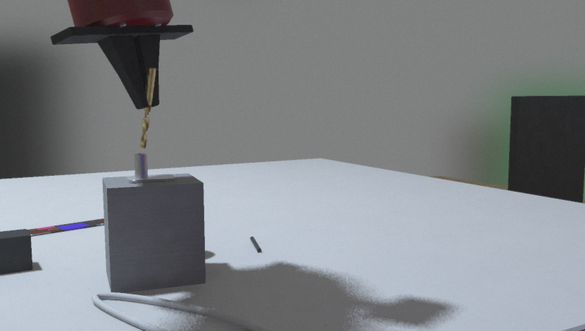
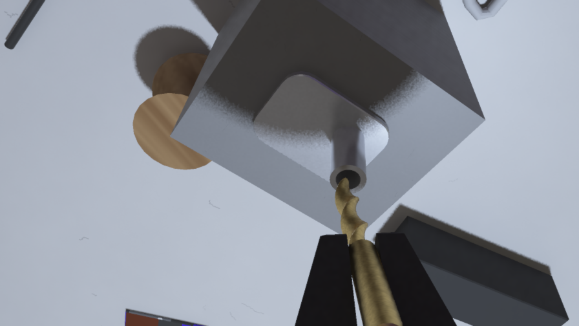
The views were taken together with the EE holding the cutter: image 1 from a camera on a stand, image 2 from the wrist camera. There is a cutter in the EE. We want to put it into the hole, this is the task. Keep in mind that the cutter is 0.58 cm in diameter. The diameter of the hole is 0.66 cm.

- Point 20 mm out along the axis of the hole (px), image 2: (348,232)
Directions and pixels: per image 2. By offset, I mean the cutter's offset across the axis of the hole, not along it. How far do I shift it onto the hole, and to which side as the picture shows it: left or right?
1.1 mm to the right
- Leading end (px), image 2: (343,188)
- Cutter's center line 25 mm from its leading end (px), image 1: (146,116)
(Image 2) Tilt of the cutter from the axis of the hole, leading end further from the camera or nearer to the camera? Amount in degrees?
18° further
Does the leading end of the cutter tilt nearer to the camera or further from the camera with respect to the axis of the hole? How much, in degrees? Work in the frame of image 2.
18° further
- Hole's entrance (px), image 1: (140,153)
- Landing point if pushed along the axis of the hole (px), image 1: (142,153)
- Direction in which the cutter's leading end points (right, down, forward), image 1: [-0.20, 0.91, 0.36]
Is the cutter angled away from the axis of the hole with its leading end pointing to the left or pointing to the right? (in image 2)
Left
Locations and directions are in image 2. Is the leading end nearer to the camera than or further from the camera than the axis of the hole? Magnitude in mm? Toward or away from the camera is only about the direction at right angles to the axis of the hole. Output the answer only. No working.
1.3 mm nearer
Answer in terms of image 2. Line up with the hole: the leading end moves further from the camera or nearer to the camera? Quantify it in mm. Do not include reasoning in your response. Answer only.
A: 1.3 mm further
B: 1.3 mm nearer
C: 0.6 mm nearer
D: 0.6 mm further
A
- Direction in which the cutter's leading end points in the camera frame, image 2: [0.00, -0.30, 0.95]
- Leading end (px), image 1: (142,147)
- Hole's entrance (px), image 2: (348,179)
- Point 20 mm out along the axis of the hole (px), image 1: (139,127)
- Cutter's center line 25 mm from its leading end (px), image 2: (355,230)
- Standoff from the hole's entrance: 5.3 mm
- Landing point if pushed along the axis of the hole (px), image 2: (343,175)
